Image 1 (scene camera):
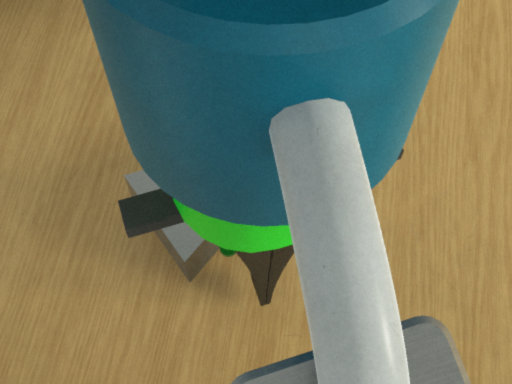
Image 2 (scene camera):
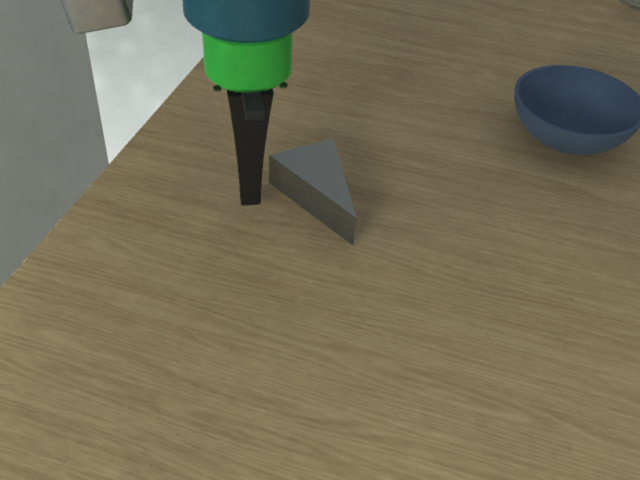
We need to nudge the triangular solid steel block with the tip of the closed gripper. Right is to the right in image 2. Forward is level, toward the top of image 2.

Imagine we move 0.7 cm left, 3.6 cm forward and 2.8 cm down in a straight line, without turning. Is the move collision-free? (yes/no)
no
